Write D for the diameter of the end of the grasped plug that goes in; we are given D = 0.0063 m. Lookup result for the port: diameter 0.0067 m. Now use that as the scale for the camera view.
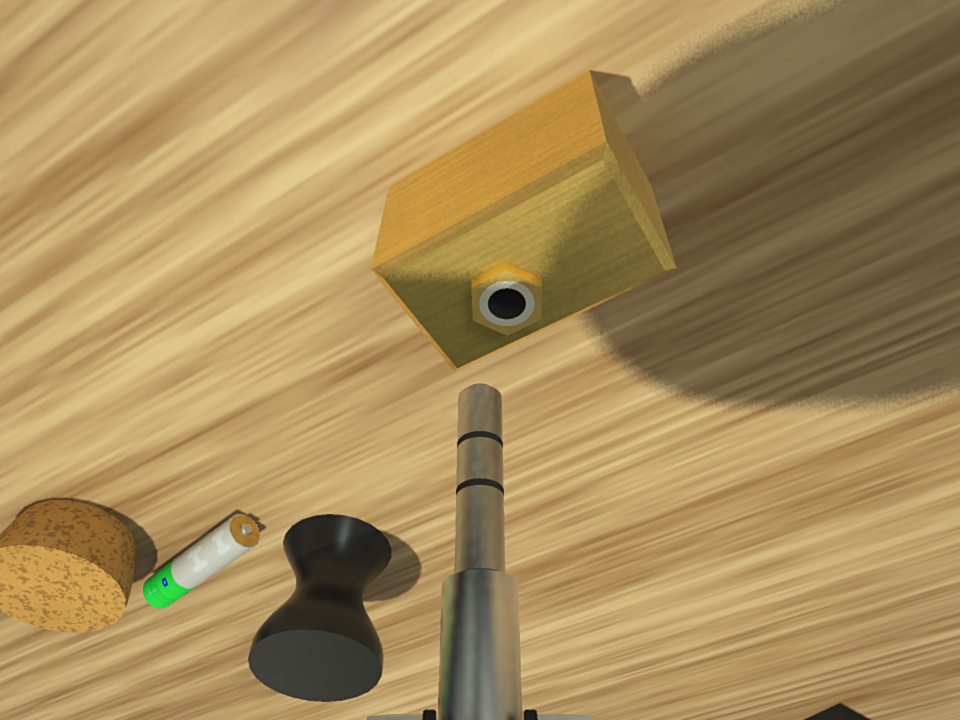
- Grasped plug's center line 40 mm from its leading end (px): (479, 668)
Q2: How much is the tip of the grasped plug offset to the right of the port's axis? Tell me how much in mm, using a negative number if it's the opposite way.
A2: -4.2
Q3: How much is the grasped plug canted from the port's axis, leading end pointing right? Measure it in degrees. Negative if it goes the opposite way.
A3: -1
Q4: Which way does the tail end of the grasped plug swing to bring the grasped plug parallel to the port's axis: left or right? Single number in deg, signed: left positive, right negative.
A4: 1
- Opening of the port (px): (506, 303)
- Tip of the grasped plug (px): (479, 392)
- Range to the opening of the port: 14.5 cm
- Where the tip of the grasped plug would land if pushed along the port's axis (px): (482, 285)
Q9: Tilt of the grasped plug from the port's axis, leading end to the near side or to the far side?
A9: Near side
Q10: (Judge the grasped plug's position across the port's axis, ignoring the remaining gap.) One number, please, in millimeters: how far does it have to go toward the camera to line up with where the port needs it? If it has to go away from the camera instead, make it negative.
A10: -3.9 mm
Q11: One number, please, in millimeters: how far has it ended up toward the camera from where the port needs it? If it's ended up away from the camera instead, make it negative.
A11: +3.9 mm
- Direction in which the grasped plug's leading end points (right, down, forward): [0.00, -0.77, 0.64]
